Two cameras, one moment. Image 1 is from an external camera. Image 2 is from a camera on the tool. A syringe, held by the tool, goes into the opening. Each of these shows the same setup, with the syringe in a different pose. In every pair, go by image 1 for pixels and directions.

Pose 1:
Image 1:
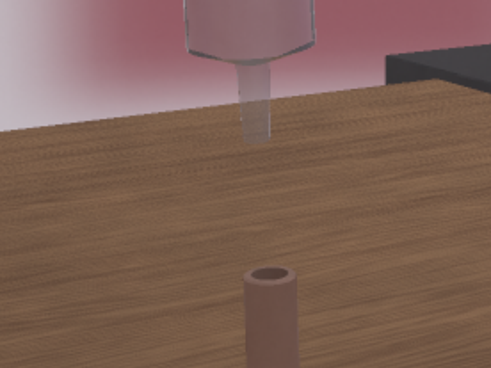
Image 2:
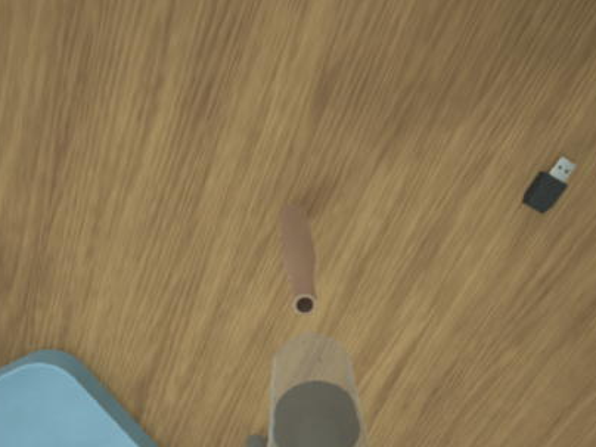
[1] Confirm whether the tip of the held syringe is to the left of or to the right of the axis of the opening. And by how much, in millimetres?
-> Left, 1.5 mm
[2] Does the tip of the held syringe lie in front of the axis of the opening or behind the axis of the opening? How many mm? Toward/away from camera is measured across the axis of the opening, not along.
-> In front, 1.9 mm
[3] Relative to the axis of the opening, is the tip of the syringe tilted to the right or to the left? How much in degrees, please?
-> Right, 1°
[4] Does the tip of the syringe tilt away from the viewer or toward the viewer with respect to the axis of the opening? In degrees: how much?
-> Away, 3°
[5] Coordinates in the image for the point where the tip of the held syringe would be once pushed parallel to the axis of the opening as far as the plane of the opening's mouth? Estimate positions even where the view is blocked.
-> [261, 277]
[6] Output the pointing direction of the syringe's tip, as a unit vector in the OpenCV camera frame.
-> [0.04, 0.98, 0.17]
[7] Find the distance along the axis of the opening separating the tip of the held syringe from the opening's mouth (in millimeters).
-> 25.5 mm

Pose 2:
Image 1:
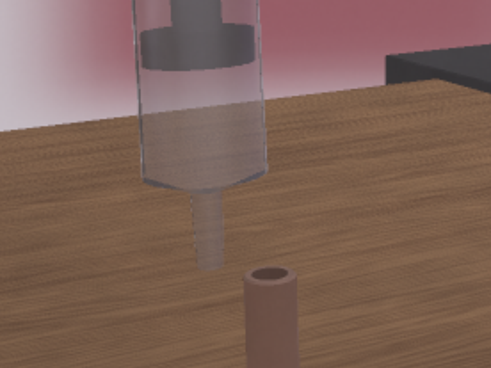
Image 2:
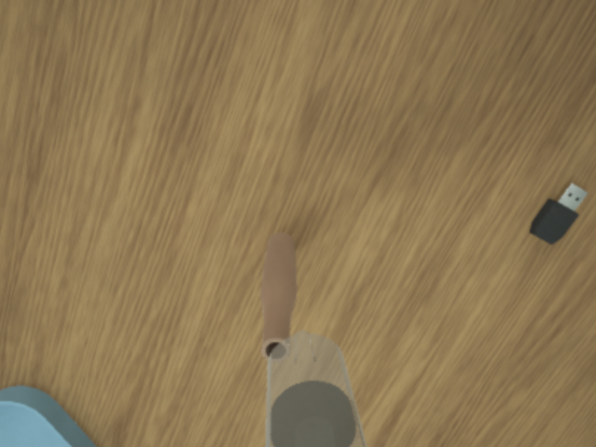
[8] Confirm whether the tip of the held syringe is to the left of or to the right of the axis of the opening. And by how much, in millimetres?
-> Left, 10.8 mm
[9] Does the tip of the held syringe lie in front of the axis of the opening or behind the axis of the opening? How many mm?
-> Behind, 2.2 mm
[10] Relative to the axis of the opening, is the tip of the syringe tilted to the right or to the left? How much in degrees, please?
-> Right, 1°
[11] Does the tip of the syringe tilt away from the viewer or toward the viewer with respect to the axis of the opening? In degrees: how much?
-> Toward, 2°
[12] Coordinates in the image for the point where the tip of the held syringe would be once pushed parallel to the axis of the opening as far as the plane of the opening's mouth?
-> [210, 273]
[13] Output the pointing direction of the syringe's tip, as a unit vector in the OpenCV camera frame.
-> [0.04, 1.00, 0.08]
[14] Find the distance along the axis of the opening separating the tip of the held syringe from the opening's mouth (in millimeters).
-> 1.3 mm
